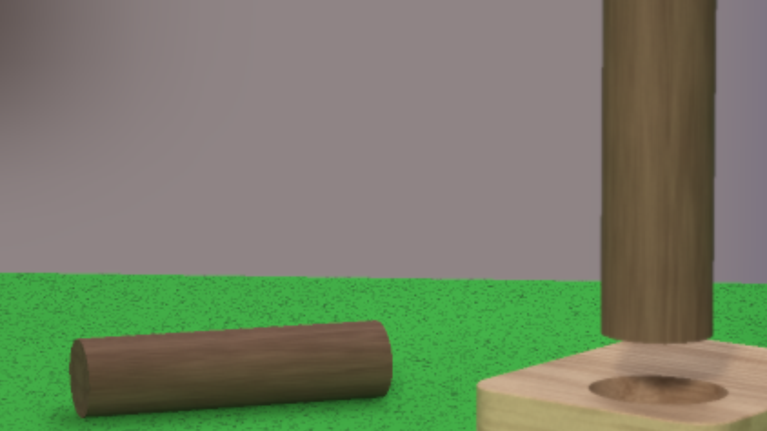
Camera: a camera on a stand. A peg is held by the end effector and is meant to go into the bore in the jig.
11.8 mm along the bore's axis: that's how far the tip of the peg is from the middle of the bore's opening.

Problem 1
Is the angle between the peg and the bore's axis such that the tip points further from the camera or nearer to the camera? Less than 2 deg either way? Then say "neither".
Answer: neither
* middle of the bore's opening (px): x=657, y=389
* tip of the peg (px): x=656, y=333
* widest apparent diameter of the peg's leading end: 112 px
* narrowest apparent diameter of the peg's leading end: 21 px
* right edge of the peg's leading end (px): x=712, y=335
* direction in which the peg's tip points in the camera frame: [0.02, 0.99, 0.11]
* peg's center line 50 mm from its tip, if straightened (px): x=659, y=87
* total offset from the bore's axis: 1.1 mm
